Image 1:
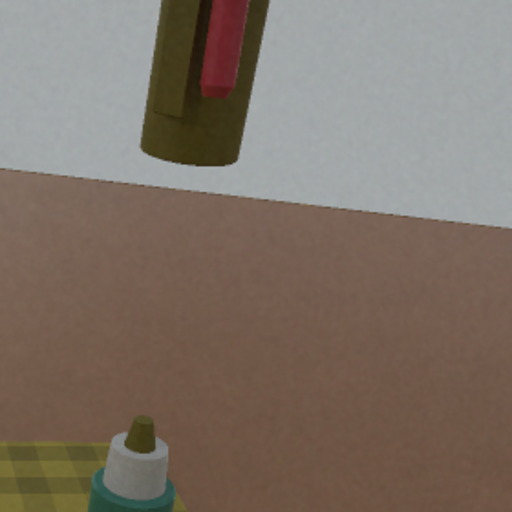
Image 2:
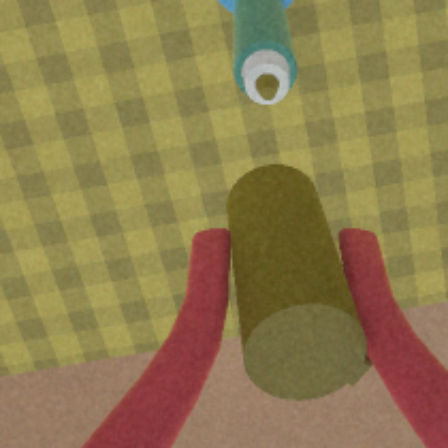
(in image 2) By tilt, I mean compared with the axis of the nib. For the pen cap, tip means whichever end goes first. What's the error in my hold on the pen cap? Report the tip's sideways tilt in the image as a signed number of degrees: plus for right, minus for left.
-4°

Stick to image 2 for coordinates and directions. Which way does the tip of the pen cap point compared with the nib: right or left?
Left

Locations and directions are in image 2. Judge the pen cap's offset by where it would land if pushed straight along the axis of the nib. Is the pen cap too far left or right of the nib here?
left

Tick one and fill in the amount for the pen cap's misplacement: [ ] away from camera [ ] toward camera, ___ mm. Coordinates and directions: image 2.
Toward camera, 1 mm

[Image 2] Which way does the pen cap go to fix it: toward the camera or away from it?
Away from the camera, 1 mm.
